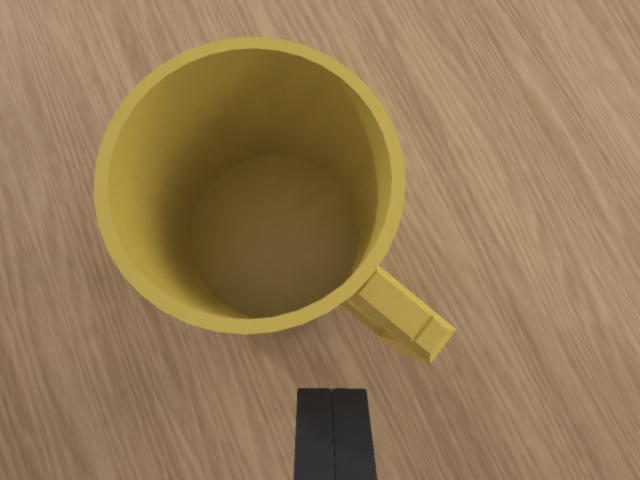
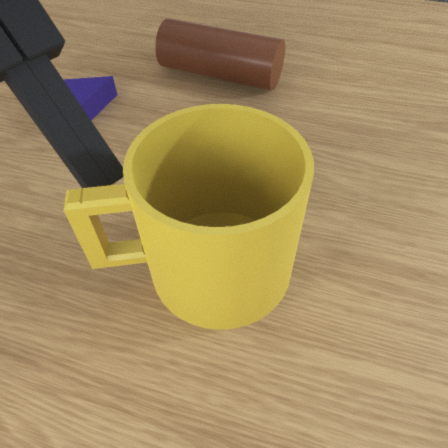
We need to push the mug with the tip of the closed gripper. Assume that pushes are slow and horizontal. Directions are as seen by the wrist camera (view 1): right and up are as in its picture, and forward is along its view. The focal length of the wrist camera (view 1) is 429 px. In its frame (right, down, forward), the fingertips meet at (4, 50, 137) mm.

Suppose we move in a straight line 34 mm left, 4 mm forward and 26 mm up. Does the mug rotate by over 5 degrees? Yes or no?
Yes

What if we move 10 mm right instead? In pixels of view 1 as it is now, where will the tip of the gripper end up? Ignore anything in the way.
(362, 395)

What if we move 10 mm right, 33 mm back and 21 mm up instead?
(375, 358)

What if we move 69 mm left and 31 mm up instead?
(114, 297)
